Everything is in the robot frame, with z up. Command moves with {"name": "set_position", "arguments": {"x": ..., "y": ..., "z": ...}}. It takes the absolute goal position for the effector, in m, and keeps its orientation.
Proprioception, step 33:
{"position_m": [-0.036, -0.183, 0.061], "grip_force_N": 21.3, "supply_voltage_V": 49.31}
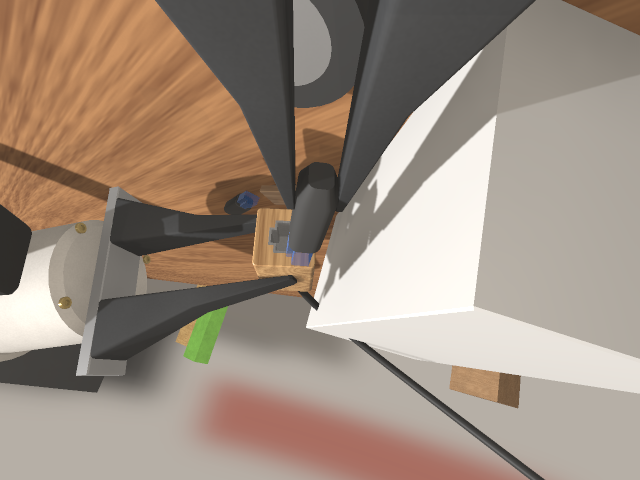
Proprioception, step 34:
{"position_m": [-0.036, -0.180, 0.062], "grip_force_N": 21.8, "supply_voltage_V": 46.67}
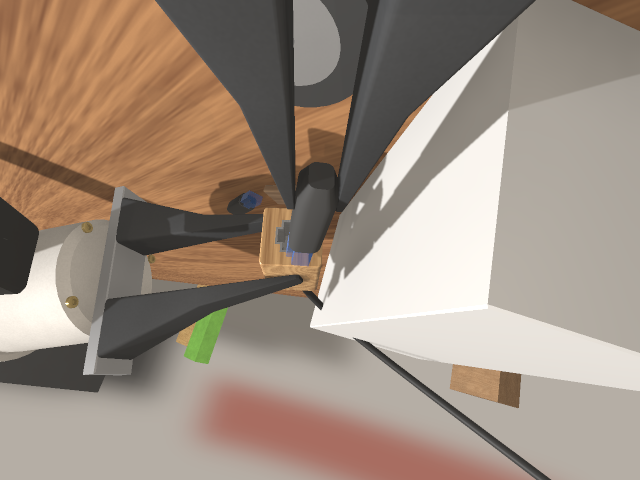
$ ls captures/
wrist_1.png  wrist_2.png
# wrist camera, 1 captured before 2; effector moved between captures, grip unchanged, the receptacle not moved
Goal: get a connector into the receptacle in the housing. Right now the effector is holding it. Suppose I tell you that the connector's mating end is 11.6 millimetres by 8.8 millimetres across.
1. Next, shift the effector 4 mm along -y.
{"name": "set_position", "arguments": {"x": -0.036, "y": -0.184, "z": 0.062}}
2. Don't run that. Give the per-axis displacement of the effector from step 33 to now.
[0.000, 0.003, 0.001]
